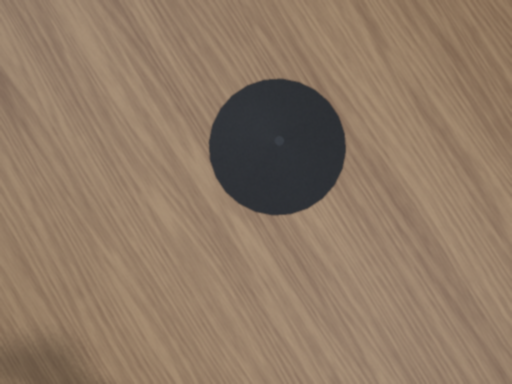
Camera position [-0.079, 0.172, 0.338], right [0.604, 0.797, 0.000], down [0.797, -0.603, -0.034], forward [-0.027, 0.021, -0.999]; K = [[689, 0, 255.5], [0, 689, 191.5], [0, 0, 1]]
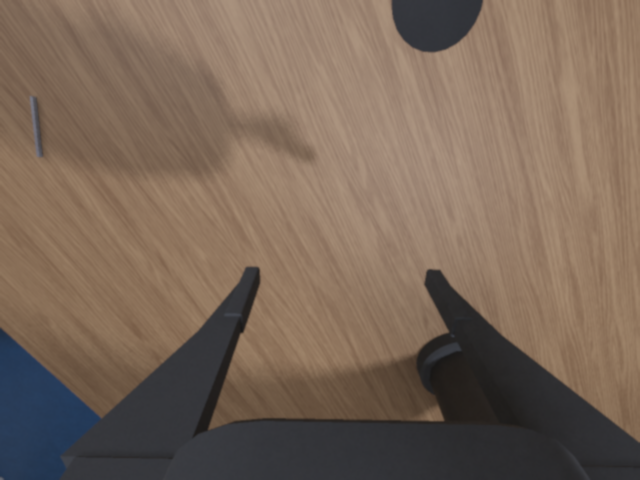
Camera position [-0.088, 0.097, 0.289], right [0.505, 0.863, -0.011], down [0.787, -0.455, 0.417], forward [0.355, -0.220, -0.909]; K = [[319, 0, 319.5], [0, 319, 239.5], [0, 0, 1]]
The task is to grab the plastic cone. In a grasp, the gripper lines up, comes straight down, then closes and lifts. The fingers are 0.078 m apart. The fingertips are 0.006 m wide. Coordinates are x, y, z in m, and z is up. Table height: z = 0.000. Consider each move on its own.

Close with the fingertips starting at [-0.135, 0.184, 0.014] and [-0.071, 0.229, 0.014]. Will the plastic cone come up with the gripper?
No

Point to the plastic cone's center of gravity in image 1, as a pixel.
[277, 145]

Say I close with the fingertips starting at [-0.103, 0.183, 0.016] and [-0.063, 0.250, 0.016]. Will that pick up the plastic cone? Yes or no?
No
